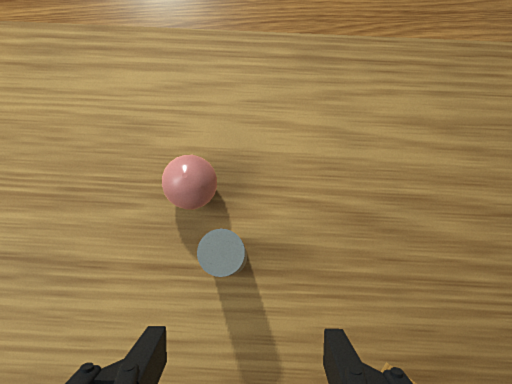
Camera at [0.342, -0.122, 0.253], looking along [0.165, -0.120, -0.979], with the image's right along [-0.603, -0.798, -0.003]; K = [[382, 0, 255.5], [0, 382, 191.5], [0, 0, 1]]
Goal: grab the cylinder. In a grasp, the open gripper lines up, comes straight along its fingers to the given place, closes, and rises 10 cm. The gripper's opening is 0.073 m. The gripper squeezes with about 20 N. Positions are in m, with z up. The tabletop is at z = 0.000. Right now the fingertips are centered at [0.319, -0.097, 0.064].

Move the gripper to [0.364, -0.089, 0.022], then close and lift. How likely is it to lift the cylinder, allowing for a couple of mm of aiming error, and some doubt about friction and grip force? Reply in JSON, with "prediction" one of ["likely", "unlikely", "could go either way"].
{"prediction": "unlikely"}

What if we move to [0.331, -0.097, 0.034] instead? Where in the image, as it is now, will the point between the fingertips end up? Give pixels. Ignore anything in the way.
[232, 315]
